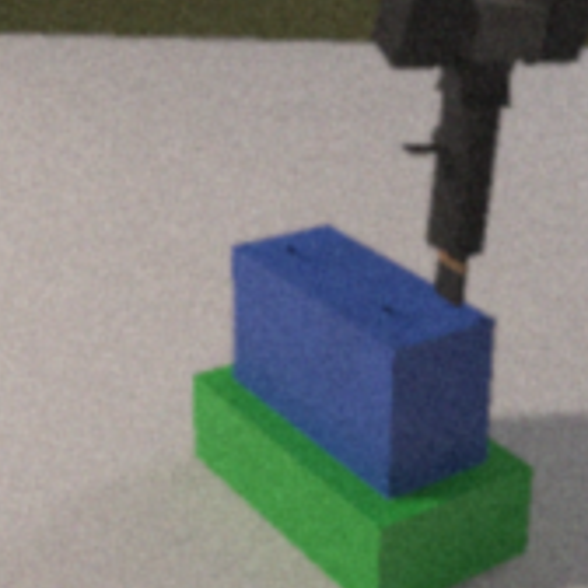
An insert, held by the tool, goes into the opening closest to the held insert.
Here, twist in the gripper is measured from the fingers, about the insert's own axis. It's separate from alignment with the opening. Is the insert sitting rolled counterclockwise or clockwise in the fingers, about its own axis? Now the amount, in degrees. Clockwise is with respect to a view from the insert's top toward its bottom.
Can't tell exactly from this view: probably between 16° clockwise and 16° counterclockwise. I'd look again from closer, or from another side.
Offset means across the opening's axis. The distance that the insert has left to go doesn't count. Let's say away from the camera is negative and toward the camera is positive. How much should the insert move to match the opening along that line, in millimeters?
-4.5 mm
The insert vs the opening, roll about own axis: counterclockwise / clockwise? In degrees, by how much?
Can't tell exactly from this view: probably between 34° clockwise and 1° clockwise. A closer look or another angle would help.
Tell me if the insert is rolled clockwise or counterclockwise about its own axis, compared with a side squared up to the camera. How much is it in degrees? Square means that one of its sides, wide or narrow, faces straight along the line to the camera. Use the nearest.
Unclear from this view: somewhere between 28° counterclockwise and 61° counterclockwise. I'd look again from closer, or from another side.
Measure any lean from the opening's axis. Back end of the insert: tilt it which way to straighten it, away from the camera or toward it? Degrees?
Toward the camera, 3°
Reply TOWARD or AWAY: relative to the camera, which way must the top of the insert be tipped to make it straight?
TOWARD
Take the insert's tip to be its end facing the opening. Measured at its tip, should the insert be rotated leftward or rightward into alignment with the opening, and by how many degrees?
Rightward, 4°
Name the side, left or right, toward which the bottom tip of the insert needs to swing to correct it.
right
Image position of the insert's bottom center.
x=448, y=299
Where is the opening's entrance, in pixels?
x=399, y=316
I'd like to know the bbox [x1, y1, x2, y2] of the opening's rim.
[379, 305, 420, 326]
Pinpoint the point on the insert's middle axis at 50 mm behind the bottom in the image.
x=475, y=71
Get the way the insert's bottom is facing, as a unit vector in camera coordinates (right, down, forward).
[-0.12, 0.94, 0.32]
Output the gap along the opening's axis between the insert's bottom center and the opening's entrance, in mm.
6.5 mm
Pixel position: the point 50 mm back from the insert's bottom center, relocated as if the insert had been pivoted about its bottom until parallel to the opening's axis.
x=459, y=73
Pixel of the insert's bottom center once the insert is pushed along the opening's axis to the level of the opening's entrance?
x=446, y=326
